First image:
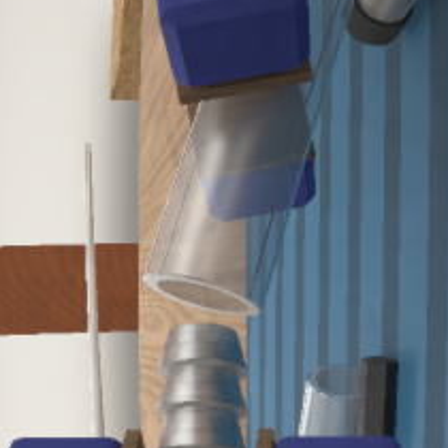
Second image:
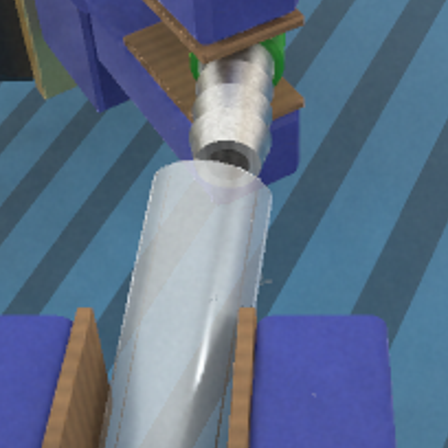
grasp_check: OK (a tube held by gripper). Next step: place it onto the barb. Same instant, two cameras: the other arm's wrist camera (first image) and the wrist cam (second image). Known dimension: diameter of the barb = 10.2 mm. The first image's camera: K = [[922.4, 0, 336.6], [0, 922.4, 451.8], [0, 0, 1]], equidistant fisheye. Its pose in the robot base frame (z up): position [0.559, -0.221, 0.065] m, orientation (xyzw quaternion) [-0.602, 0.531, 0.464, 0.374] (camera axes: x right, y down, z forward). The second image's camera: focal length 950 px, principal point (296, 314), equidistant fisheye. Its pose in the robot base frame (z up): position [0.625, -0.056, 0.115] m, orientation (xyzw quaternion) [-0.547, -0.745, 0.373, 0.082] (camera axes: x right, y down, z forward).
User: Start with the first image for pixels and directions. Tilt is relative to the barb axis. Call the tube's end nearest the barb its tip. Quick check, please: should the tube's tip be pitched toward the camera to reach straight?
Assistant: Yes
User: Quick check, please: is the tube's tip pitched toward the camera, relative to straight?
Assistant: No
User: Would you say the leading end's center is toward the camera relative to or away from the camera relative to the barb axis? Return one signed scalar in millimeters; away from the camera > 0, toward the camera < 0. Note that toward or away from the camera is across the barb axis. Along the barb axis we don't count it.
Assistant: -1
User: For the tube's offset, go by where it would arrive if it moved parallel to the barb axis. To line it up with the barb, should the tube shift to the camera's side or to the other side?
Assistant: the other side
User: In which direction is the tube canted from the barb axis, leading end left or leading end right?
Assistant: Left
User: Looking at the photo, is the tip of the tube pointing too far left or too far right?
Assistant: It's pointing too far left.
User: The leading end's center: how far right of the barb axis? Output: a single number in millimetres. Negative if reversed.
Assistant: 0
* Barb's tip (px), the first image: (203, 335)
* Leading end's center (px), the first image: (202, 296)
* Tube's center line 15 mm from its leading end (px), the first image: (238, 177)
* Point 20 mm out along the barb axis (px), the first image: (208, 181)
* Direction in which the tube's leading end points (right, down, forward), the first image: [-0.25, 0.96, -0.09]
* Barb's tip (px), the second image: (227, 164)
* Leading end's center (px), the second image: (212, 189)
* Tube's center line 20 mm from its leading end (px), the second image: (183, 350)
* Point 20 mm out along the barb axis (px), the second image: (217, 296)
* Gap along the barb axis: 4 mm
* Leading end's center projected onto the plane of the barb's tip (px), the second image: (215, 164)
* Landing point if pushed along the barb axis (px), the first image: (201, 331)
